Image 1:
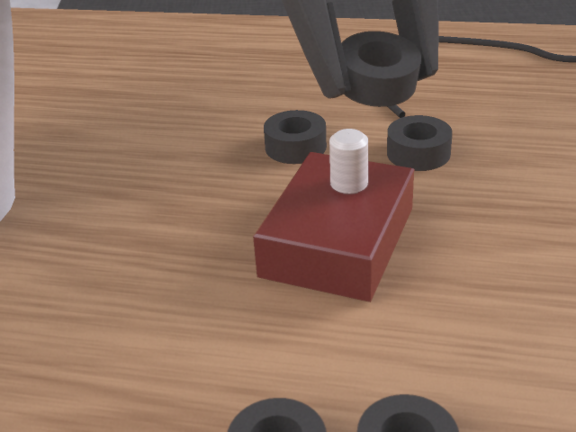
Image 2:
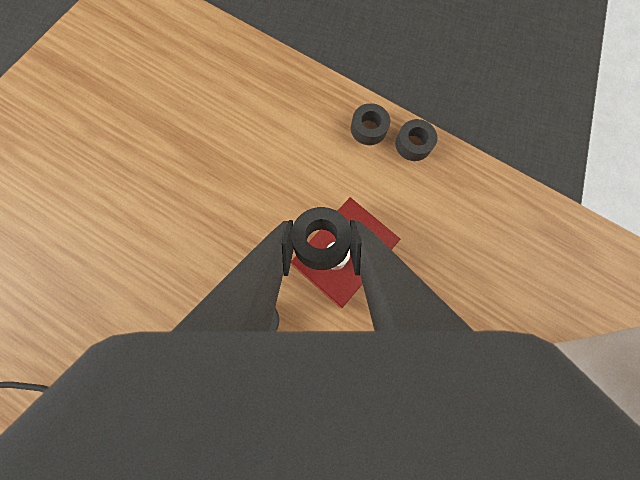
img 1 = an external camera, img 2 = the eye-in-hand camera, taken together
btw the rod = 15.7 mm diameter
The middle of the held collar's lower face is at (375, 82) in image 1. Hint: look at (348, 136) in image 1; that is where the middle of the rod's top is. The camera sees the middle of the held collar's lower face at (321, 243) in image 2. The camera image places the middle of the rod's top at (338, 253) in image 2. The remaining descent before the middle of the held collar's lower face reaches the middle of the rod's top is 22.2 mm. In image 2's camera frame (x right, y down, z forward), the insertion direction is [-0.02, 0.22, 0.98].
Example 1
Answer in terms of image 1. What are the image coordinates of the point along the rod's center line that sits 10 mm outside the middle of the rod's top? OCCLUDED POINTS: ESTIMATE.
(348, 114)
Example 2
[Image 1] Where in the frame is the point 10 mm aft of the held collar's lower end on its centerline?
(378, 60)
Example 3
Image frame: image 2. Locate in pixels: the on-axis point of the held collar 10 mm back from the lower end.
(321, 236)
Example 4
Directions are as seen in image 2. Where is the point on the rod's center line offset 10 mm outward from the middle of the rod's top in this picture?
(339, 250)
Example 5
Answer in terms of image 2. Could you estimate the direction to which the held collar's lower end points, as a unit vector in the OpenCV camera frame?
[0.01, 0.39, 0.92]
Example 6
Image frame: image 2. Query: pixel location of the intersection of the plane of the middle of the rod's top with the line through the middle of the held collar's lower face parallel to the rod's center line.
(320, 250)
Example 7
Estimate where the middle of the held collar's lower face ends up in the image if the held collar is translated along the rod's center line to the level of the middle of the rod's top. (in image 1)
(375, 131)
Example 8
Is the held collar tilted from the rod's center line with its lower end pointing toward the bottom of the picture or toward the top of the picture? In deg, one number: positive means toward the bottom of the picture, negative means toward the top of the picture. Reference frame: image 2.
10
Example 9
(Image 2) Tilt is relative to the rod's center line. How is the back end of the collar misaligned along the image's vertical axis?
Tilted up
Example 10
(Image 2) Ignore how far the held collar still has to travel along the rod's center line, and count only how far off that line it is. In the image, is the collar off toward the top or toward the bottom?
Top
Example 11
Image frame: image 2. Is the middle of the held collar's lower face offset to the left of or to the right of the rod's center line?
left
